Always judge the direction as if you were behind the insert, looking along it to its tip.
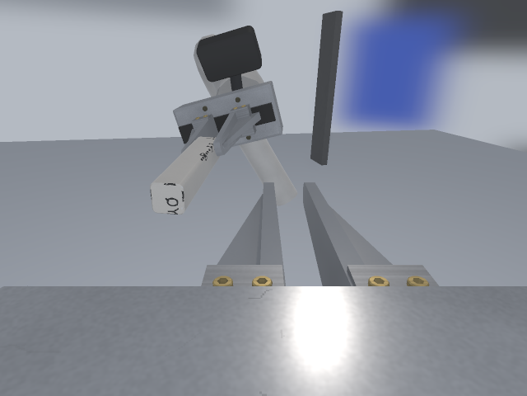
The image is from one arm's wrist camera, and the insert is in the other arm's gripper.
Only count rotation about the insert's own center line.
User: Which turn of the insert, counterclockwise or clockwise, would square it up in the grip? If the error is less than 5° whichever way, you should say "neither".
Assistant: clockwise
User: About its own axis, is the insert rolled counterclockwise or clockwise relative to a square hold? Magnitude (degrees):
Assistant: counterclockwise, 17°
